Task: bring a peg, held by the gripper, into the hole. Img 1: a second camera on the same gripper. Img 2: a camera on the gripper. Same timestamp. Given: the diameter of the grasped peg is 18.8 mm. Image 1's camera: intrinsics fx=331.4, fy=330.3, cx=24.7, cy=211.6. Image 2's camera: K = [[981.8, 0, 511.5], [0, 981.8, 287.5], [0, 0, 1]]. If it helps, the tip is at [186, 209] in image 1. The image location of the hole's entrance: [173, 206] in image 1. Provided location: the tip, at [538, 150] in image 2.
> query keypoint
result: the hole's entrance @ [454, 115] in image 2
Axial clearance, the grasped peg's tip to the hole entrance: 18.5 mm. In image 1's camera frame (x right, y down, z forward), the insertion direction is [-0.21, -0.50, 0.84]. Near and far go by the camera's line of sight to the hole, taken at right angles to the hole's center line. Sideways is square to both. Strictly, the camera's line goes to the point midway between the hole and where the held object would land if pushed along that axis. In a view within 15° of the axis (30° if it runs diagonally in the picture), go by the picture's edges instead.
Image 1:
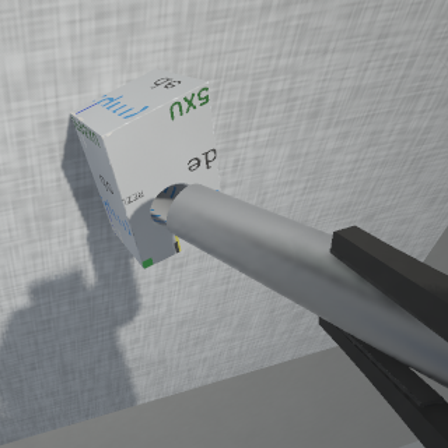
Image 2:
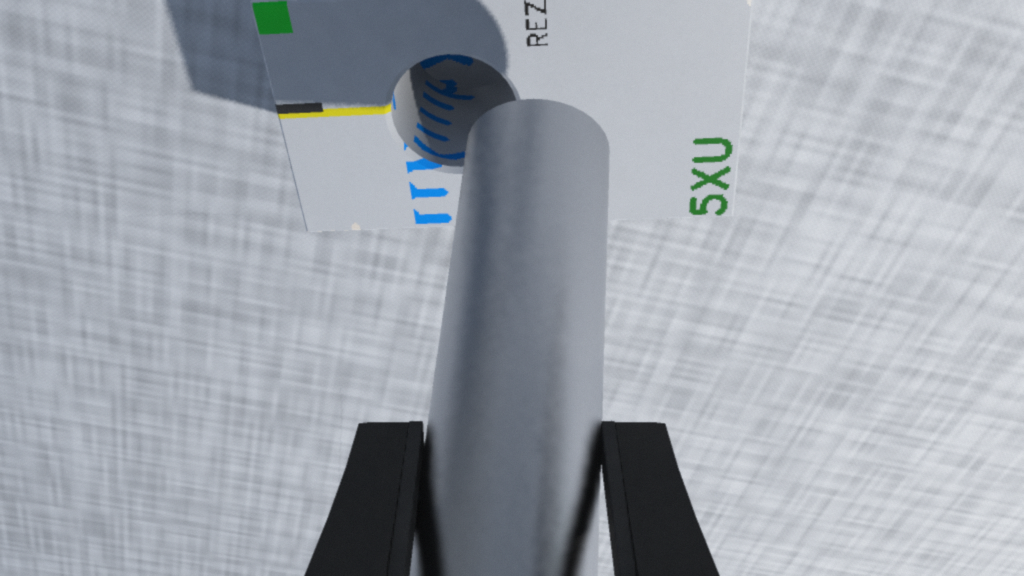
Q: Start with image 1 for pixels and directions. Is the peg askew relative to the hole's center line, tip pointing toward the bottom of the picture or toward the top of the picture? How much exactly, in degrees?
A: down, 12 deg
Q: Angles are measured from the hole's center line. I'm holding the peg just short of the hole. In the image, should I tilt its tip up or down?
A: Up
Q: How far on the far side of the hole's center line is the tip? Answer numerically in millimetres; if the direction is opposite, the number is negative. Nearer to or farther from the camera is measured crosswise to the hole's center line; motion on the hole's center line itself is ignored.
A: -13.7
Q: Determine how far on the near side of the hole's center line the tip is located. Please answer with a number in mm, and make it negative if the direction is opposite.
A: 13.7
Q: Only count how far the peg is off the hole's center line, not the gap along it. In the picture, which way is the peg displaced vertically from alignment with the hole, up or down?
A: Up
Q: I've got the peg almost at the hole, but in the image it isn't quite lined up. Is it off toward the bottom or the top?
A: top
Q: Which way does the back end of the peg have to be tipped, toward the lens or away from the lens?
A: Toward the lens
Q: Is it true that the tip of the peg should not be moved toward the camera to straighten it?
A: Yes
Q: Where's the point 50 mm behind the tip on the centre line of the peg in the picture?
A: [380, 300]
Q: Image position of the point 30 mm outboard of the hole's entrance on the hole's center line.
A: [226, 249]
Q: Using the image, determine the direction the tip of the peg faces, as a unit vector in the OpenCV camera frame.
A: [-0.46, -0.41, 0.79]
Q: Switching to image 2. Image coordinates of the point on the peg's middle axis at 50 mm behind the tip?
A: [507, 510]
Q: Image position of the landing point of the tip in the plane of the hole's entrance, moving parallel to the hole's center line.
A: [539, 83]
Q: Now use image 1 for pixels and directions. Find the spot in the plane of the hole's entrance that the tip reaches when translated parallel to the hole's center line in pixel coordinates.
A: [156, 186]
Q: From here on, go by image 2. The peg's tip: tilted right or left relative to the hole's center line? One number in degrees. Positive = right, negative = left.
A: 1
